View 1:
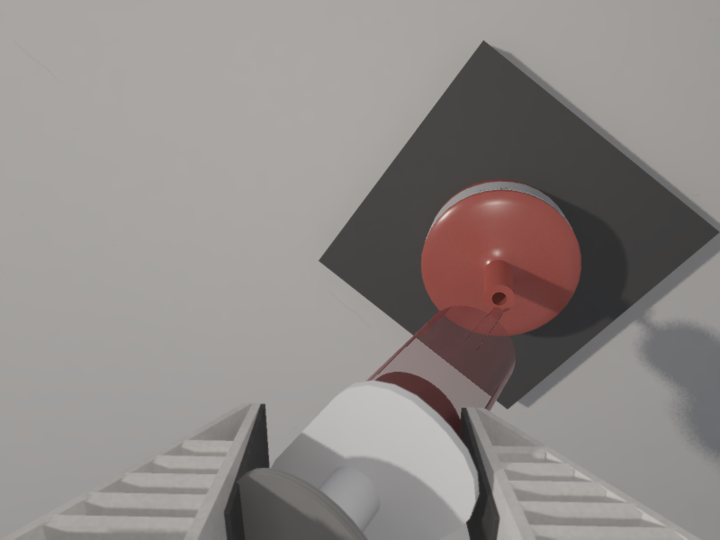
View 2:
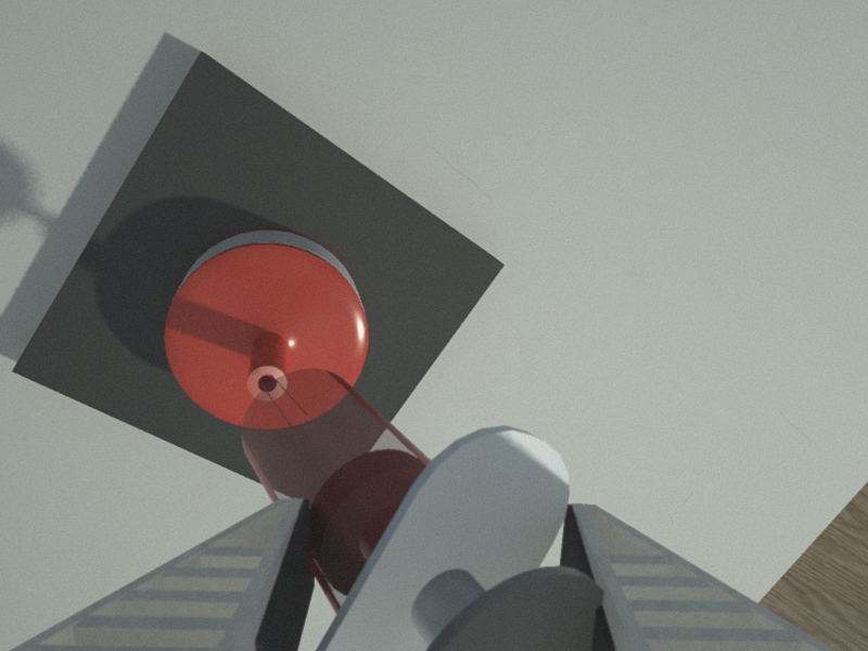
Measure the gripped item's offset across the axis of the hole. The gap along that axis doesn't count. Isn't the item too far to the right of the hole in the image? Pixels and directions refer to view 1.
No

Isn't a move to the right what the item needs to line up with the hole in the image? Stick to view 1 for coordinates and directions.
Yes

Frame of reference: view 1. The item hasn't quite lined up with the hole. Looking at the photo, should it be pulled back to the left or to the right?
It should be pulled back to the right.

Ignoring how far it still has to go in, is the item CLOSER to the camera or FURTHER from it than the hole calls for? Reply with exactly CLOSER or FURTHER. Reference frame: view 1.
FURTHER

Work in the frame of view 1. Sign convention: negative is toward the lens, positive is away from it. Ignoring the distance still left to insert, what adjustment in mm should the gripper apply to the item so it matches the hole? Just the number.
-2.5

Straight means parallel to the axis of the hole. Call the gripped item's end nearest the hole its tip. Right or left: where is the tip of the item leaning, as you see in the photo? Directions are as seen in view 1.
right

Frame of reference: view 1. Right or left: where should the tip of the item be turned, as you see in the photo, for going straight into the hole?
left
